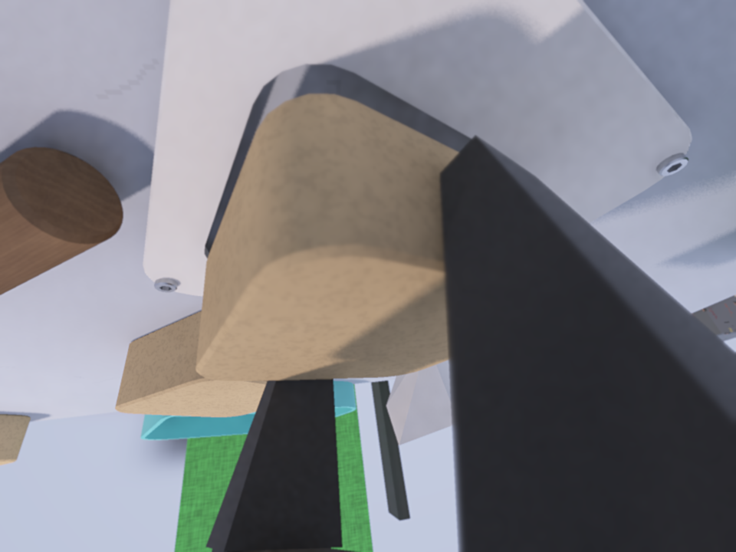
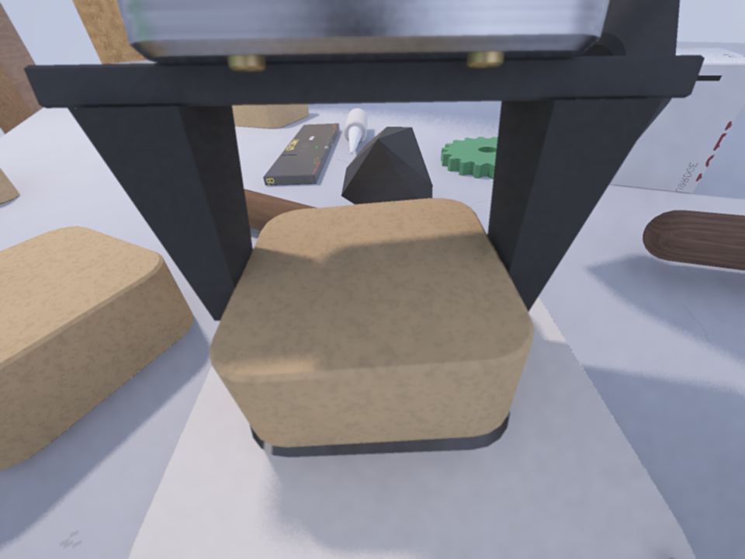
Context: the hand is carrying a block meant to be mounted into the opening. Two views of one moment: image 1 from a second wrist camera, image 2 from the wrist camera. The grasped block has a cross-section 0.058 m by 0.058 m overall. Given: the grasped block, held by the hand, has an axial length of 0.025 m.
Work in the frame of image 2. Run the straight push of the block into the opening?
Yes. It's lined up and straight, so guide it straight in.

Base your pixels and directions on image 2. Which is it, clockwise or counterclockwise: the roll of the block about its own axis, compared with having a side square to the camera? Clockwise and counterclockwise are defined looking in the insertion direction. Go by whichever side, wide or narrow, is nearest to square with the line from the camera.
clockwise
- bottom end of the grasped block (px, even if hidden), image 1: (361, 240)
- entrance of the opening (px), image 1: (360, 228)
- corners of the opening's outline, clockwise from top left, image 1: (278, 29), (548, 182), (389, 299), (196, 269)
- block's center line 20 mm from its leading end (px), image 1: (374, 323)
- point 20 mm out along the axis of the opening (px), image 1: (372, 307)
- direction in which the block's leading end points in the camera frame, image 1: [-0.14, -0.88, 0.45]
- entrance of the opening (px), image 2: (376, 342)
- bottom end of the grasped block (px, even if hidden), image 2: (375, 334)
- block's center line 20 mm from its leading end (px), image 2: (369, 277)
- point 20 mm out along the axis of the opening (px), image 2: (372, 287)
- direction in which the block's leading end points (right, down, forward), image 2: [0.08, 0.77, 0.64]
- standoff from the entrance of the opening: 3.2 mm
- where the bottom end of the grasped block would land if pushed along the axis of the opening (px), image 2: (376, 342)
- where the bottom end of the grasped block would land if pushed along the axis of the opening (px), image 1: (360, 228)
